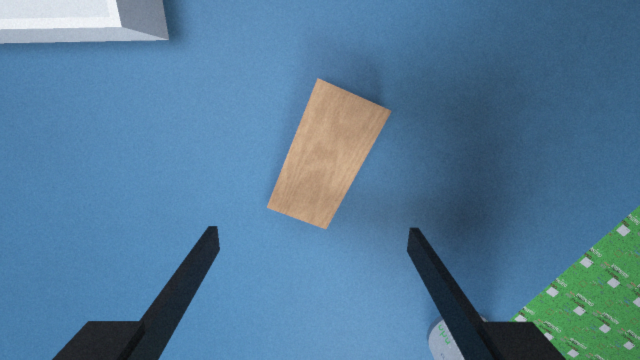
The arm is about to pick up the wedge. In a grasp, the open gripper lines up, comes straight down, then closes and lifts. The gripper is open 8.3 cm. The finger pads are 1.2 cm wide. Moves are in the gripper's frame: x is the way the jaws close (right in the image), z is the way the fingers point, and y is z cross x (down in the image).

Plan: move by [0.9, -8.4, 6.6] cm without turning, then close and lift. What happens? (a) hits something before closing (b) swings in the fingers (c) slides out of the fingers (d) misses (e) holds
d

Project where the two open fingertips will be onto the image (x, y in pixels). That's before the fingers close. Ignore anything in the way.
[257, 45] and [405, 48]

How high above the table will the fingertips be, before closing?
1.1 cm
